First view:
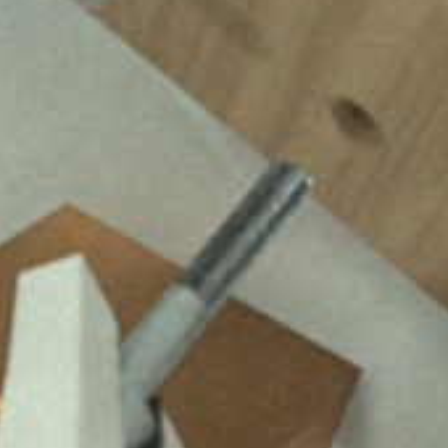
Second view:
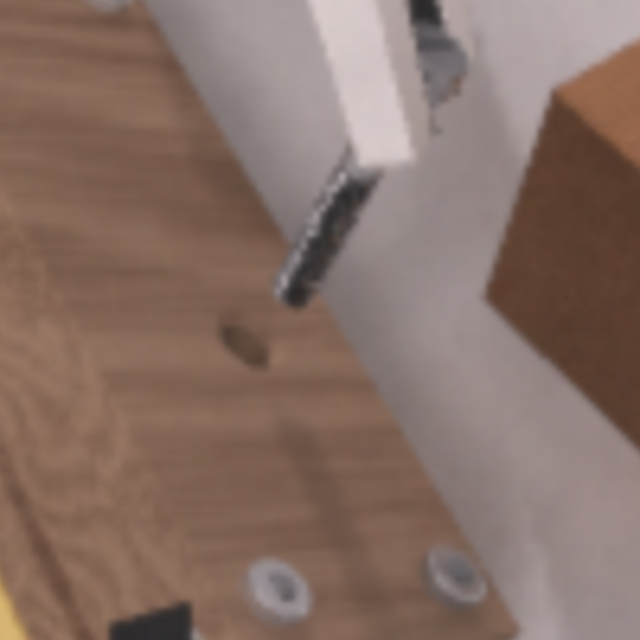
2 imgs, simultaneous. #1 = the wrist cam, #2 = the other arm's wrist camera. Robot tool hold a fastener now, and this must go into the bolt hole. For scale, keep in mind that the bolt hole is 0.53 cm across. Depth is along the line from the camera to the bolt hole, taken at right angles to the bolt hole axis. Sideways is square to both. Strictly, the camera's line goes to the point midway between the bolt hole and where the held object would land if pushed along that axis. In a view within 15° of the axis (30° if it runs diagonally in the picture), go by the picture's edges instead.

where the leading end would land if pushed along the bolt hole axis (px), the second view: (250, 345)
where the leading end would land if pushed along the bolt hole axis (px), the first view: (346, 123)

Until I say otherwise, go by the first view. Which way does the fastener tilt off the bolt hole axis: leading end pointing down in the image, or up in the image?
up
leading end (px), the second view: (289, 295)
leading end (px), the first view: (292, 176)
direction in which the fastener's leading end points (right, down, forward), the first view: [0.58, -0.67, 0.47]
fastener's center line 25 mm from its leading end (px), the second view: (410, 80)
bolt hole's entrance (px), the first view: (350, 130)
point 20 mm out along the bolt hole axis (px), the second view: (366, 193)

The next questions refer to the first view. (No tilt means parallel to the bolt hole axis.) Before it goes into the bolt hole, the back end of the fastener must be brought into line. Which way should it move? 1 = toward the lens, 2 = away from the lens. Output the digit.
2

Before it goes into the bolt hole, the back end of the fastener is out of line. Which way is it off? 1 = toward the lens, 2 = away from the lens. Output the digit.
1
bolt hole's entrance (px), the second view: (250, 340)
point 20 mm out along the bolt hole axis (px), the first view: (192, 287)

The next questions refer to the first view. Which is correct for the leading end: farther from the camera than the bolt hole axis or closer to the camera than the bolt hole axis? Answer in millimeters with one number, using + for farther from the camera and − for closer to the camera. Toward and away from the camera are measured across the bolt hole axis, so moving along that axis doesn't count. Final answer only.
-0.3
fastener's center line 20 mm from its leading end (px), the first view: (152, 349)
